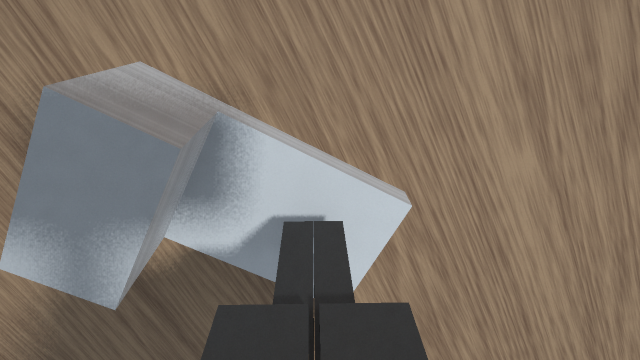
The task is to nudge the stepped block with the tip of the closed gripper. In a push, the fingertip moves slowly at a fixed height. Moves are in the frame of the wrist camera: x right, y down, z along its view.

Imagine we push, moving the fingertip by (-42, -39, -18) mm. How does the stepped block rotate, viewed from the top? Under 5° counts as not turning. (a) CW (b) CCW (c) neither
b

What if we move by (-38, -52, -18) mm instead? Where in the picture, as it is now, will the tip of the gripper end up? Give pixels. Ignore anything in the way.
(171, 73)

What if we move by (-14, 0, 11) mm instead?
(275, 245)

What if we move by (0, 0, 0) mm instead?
(313, 250)

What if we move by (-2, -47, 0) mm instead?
(306, 103)
